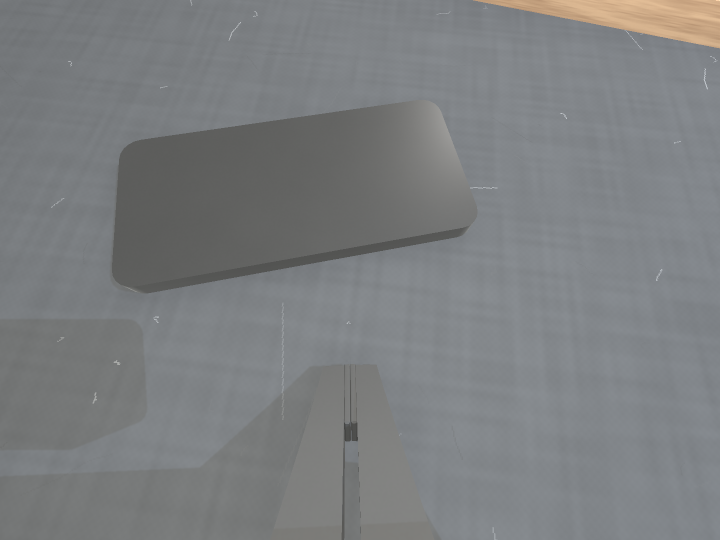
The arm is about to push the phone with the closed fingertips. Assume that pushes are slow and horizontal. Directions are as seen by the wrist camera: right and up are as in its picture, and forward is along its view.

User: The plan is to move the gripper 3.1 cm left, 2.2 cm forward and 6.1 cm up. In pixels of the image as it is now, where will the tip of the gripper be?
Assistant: (275, 204)

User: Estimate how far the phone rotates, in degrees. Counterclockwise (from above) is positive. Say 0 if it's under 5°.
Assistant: -16
